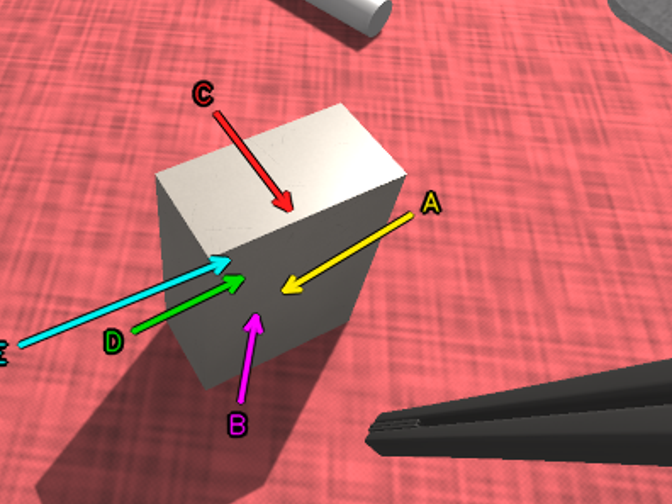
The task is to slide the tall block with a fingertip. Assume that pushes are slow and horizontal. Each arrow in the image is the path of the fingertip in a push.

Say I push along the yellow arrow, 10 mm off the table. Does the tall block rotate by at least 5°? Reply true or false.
false

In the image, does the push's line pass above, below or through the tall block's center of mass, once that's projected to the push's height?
Through it

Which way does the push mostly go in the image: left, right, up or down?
left

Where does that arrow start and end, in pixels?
From (410, 215) to (284, 290)
